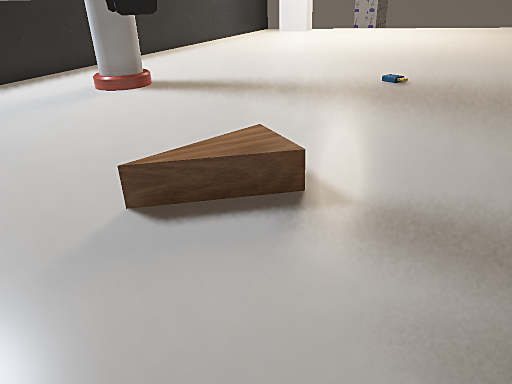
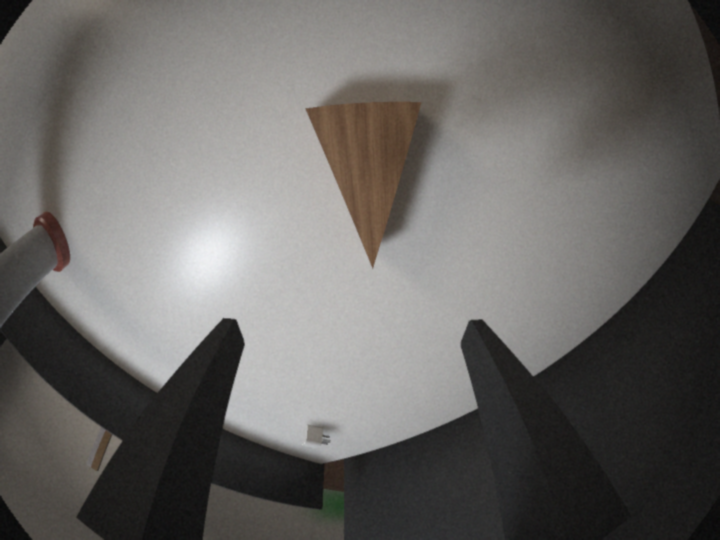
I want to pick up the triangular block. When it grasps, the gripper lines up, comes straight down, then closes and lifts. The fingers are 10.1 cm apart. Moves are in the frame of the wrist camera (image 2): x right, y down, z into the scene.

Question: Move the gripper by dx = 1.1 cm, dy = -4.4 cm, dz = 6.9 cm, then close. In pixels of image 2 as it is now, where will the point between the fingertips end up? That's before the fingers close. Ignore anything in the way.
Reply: (371, 246)

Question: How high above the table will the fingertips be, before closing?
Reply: 3.4 cm

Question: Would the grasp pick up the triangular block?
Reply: No.
